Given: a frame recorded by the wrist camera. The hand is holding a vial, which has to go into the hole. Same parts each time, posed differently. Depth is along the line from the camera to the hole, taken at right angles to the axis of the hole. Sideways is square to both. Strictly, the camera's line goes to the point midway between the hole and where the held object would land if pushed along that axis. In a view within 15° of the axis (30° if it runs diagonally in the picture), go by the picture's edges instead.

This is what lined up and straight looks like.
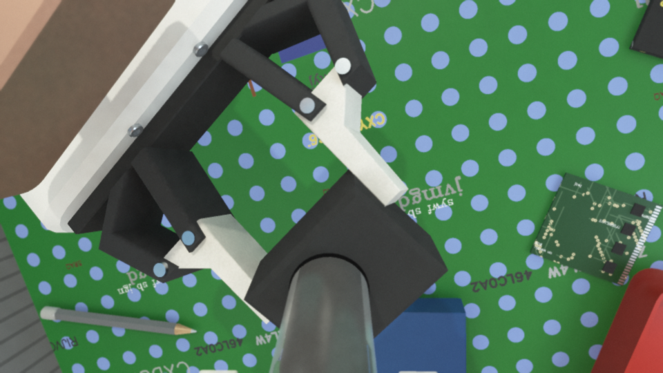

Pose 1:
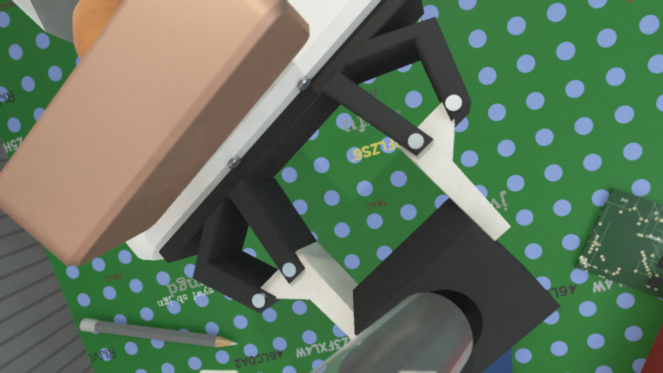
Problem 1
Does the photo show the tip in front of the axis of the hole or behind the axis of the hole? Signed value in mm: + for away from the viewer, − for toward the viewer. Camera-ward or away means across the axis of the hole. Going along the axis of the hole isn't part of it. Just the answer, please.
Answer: -4.3
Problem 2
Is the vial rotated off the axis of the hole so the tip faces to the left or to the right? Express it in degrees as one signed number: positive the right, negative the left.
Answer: 24
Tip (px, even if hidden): (432, 331)
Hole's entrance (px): (442, 326)
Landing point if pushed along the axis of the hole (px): (427, 316)
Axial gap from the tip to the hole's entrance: 7.4 mm

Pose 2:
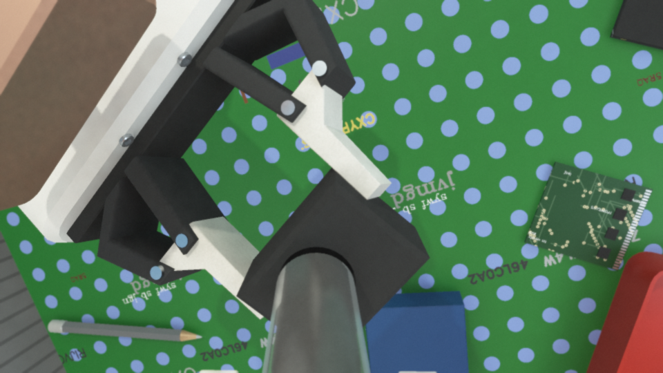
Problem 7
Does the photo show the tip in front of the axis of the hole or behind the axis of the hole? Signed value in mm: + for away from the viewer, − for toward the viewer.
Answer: -1.9
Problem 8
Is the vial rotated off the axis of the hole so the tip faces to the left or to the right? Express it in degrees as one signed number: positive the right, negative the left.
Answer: -3
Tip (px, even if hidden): (315, 287)
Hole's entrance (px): (316, 283)
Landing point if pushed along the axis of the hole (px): (316, 277)
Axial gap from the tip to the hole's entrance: 6.2 mm

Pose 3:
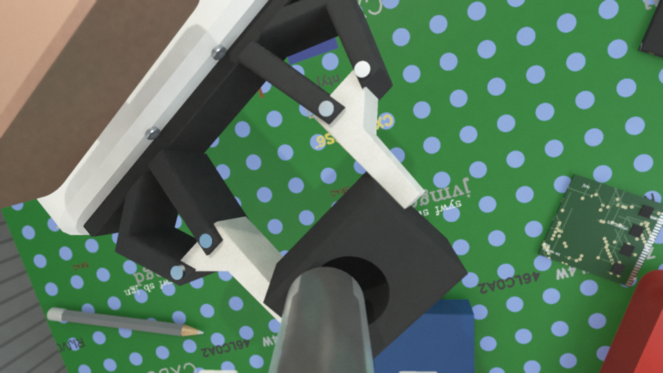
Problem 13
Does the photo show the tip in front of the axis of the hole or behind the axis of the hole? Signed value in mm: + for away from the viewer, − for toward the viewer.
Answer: 2.4
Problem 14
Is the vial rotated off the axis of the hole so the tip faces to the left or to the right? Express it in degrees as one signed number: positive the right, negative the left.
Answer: -1
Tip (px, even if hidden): (325, 302)
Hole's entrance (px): (349, 293)
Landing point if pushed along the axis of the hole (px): (325, 300)
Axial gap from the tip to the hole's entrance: 0.7 mm

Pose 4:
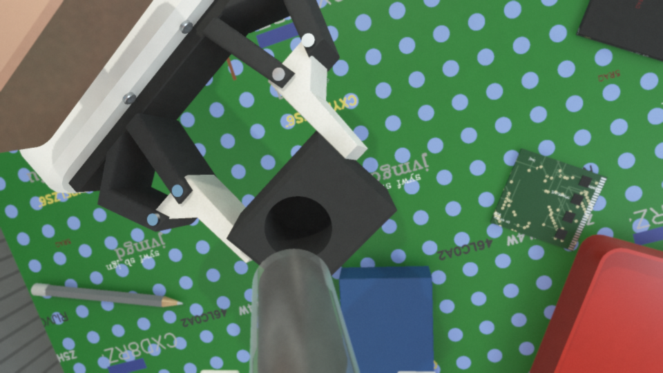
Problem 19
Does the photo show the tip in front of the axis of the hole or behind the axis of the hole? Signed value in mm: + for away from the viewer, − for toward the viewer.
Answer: 5.0
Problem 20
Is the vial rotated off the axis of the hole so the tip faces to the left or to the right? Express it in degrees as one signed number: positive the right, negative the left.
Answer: -8
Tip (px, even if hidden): (292, 282)
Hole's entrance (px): (298, 228)
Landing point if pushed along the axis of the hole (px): (298, 242)
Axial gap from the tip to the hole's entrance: 28.4 mm

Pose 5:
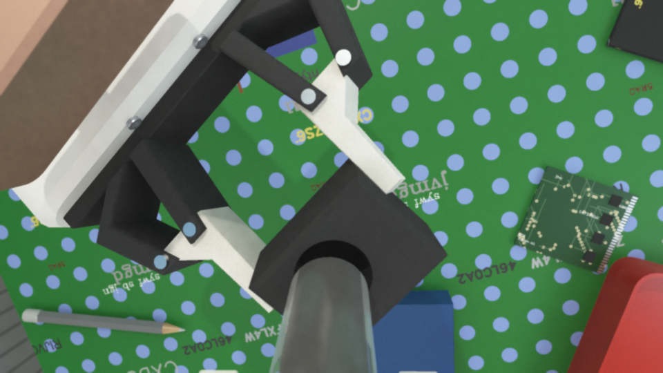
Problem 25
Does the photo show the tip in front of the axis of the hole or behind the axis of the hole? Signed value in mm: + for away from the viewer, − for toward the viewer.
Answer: 2.3
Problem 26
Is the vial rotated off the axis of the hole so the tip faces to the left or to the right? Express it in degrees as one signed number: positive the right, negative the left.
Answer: 3
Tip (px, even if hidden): (329, 291)
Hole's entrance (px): (333, 277)
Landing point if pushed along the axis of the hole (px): (328, 285)
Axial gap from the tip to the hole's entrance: 3.9 mm

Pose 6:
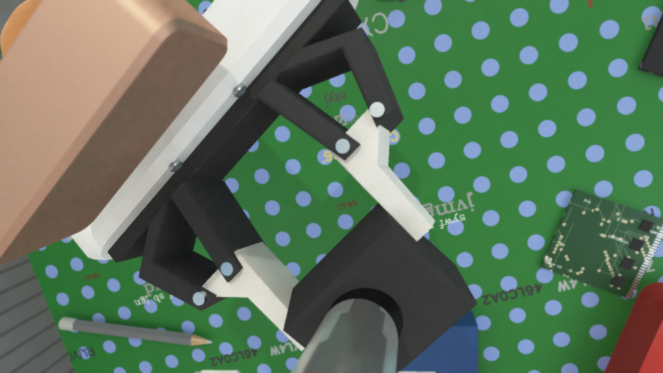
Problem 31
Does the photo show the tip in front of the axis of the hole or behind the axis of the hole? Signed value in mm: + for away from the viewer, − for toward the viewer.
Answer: -0.5
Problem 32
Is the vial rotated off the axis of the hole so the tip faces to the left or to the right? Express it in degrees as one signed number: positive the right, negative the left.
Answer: 7
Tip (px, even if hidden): (359, 336)
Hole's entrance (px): (364, 322)
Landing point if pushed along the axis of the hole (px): (358, 321)
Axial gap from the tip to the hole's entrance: 7.6 mm

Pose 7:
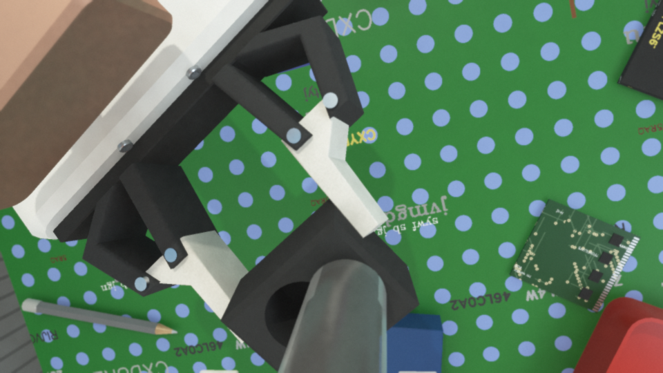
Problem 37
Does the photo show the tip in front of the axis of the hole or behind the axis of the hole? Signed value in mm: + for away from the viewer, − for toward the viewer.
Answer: -9.6
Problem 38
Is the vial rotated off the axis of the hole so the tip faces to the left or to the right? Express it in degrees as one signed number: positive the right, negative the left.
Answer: 5
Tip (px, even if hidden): (347, 294)
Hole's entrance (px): (303, 317)
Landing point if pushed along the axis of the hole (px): (347, 290)
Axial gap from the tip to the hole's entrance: 2.4 mm
